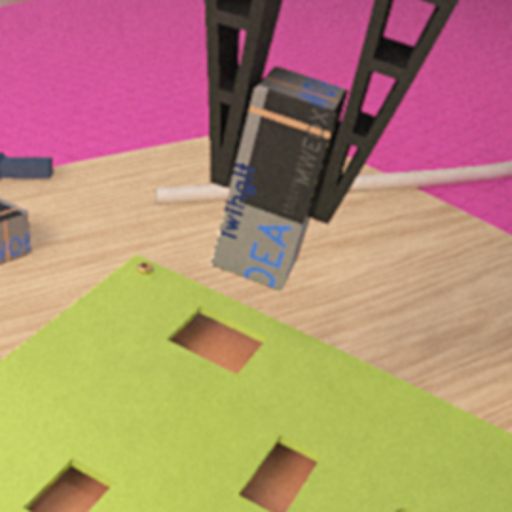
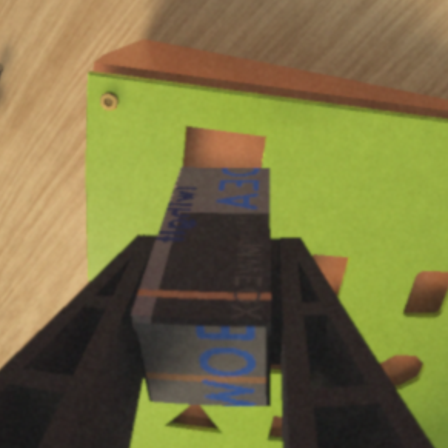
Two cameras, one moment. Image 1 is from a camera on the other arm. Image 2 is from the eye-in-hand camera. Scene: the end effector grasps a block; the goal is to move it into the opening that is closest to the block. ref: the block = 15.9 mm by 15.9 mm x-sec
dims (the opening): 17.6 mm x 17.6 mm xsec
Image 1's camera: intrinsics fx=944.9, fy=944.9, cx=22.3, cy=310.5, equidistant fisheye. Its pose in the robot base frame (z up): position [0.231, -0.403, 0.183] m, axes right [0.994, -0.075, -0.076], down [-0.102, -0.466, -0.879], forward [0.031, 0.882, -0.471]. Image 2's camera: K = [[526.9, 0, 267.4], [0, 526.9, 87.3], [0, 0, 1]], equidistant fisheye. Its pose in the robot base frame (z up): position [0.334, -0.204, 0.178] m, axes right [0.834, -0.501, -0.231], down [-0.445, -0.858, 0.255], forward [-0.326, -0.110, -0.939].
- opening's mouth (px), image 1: (218, 338)
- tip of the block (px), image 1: (254, 262)
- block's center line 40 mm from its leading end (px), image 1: (303, 90)
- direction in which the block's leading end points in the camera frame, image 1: [-0.12, 0.80, 0.58]
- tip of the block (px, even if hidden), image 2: (226, 204)
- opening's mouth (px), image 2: (221, 167)
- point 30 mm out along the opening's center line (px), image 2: (207, 243)
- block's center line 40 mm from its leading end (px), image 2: (204, 365)
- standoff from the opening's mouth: 20 mm
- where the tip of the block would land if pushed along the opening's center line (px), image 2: (233, 159)
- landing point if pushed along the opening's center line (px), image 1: (231, 338)
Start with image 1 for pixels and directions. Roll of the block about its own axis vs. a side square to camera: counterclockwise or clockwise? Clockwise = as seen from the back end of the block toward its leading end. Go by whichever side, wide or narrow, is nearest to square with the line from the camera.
clockwise
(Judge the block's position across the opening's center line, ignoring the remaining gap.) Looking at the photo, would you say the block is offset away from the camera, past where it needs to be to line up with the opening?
Yes
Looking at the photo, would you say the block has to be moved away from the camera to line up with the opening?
No
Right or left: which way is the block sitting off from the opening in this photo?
right
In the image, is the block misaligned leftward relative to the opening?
No
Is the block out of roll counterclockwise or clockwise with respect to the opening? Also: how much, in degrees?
counterclockwise, 8°
